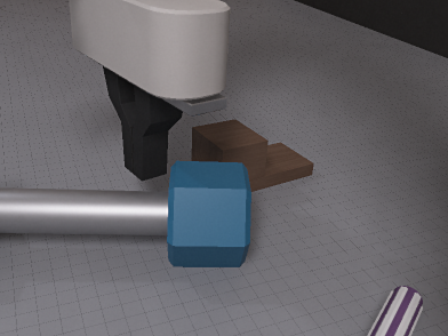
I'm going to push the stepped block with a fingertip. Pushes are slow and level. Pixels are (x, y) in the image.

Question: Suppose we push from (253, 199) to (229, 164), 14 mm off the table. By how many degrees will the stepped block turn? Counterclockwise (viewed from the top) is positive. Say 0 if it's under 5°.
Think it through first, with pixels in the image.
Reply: In the image, it goes mostly up.
The center of mass is at (239, 159).
The push's line passes left of the center of mass.
Pushing up, left of the center of mass, turns it clockwise.
Answer: -22
